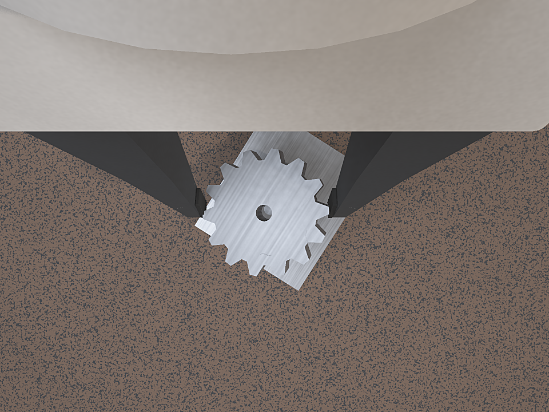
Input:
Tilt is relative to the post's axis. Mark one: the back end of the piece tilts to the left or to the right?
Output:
left

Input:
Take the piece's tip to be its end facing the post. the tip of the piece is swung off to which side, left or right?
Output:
right
